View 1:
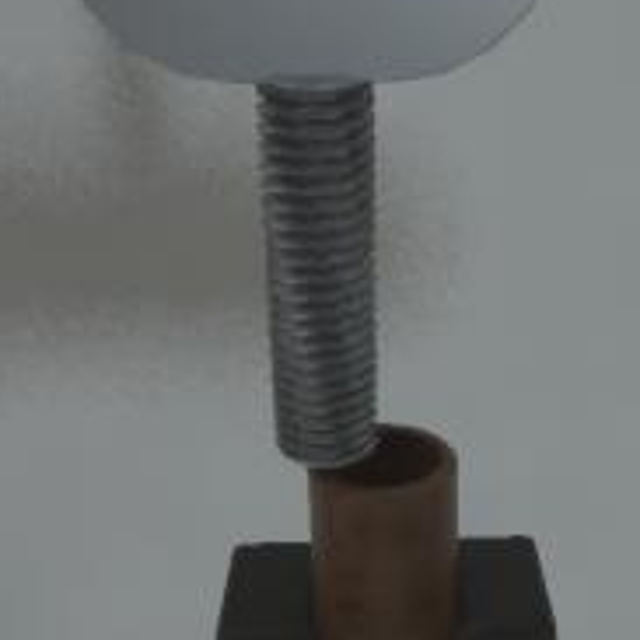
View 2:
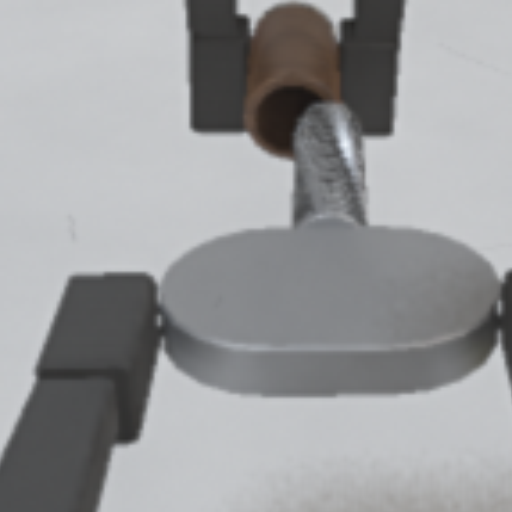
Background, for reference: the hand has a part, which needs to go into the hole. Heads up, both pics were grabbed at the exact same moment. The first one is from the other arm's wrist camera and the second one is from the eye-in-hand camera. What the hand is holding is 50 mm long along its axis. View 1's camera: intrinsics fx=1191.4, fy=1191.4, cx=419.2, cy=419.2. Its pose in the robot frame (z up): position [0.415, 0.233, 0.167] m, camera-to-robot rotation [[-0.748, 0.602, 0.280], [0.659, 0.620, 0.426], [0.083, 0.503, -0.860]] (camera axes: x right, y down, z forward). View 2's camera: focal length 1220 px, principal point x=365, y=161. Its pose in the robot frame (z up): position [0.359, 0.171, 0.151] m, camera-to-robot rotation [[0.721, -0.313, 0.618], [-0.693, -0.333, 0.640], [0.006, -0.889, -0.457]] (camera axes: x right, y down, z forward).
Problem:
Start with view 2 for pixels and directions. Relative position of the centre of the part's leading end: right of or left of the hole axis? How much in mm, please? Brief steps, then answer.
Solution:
Tip at x=329, y=131, hole at x=293, y=119
Gap along the axis ≈ 0.9 mm
Pushed straight in, it lands at x=328, y=128
Its miss has a component of 35.5 px right
Scale that way ≈ 8.36 px/mm
Offset = 35.5 / 8.36 = 4.2 mm
=> 4.2 mm right
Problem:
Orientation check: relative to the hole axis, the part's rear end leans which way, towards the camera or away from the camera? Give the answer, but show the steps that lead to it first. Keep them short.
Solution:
Tip at x=329, y=131
30 mm back along its center line: x=330, y=254
If it were straight, that would be at x=334, y=276
The difference has a component of 21.5 px towards the camera
At about 8.48 px/mm, that's 21.5 / 8.48 = 2.5 mm
Its rear end leans asin(2.5 / 30) = 5° that way, so its tip points away from the camera
=> Towards
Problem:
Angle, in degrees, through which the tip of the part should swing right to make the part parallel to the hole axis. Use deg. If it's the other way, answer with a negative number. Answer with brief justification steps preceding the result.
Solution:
Tip at x=329, y=131
30 mm back along its center line: x=330, y=254
If it were straight, that would be at x=334, y=276
The difference has a component of 4.6 px left
At about 10.25 px/mm, that's 4.6 / 10.25 = 0.4 mm
Its rear end leans asin(0.4 / 30) = 1° that way, so its tip points right
=> -1
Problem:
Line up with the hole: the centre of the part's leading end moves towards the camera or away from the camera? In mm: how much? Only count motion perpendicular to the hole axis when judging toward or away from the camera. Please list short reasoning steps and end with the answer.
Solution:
View 2: tip at x=329, y=131, hole at x=293, y=119
View 1: tip at x=326, y=441, hole at x=382, y=457
Let g be the gap along the axis, d the offset away from view 2's camera, and s the offset to the right in view 2
s ≈ 4.2 mm
In view 2 it looks 1.4 mm out along the axis: 0.46 g + 0.89 d - 0.03 s = 1.4
In view 1 it looks 1.3 mm out along the axis: 0.87 g + 0.49 d - 0.02 s = 1.3
Solving: g = 0.9 mm, d = 1.3 mm
=> 1.3 mm towards
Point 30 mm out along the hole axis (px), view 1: x=373, y=56
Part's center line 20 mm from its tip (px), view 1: x=318, y=197
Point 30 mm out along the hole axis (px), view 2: x=291, y=261
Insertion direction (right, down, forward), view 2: [-0.04, -0.49, 0.87]
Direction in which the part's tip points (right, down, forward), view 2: [-0.03, -0.42, 0.91]
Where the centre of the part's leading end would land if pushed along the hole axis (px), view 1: x=327, y=452
